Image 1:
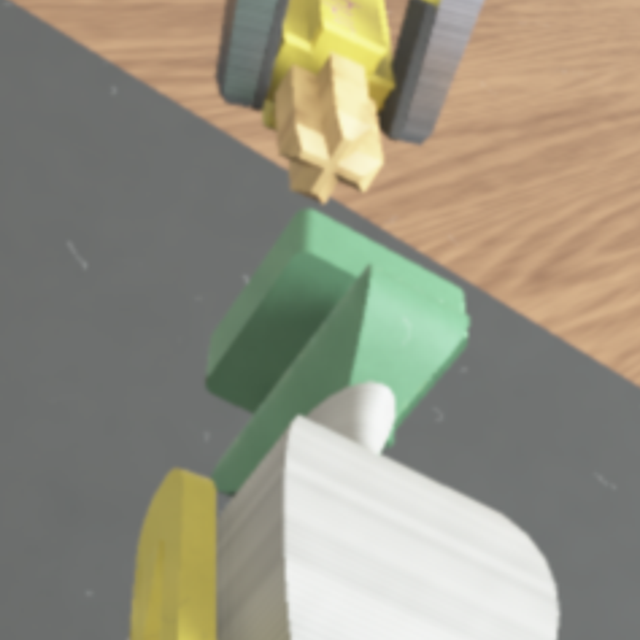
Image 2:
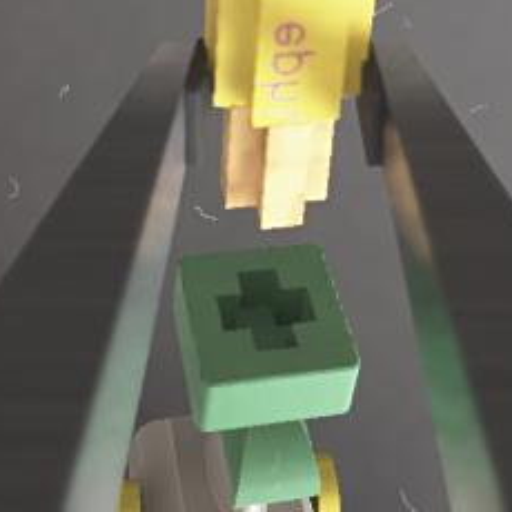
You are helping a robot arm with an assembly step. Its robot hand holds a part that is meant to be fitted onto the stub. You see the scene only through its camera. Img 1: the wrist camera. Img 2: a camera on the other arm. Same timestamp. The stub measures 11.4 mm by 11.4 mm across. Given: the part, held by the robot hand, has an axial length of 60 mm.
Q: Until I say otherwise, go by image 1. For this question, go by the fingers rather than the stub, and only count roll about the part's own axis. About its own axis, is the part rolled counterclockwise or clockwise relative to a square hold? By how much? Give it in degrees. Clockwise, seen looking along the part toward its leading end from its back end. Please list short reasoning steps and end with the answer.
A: Across its leading end, its midline runs from (252, 274) to (413, 358)
Square in the fingers, that would run from (249, 279) to (416, 354)
So it's rolled about 3° clockwise
Answer: clockwise, 3 degrees

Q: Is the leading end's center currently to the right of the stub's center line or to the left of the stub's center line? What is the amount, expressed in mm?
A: left, 1.2 mm

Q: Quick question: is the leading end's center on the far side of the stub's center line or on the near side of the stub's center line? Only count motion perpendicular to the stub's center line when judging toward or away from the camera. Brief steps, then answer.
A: Image 1: leading end at (334, 317), stub at (331, 166)
Image 2: leading end at (266, 308), stub at (271, 200)
Let g be the gap along the axis, d the offset away from image 1's camera, and s the offset to the right in image 1
s ≈ -1.2 mm
In image 1 it looks 15.5 mm out along the axis: 0.52 g + 0.86 d + 0.01 s = 15.5
In image 2 it looks 13.1 mm out along the axis: 0.72 g - 0.66 d + 0.24 s = 13.1
Solving: g = 22.6 mm, d = 4.4 mm
Answer: far side

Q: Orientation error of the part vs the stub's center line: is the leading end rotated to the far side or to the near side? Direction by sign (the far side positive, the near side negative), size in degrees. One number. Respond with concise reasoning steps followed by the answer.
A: Leading end at (334, 317)
30 mm back along its center line: (329, 509)
If it were straight, that would be at (352, 516)
The difference has a component of 9.0 px to the near side
At about 7.85 px/mm, that's 9.0 / 7.85 = 1.1 mm
Its back end leans asin(1.1 / 30) = 2° that way, so its leading end points to the far side
Answer: 2

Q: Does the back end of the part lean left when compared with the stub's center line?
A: yes

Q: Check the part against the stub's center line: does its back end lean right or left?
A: left
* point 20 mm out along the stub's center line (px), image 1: (341, 267)
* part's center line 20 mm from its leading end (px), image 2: (247, 413)
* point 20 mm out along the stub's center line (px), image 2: (262, 322)
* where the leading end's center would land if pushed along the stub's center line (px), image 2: (277, 173)
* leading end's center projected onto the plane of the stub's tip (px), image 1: (324, 200)
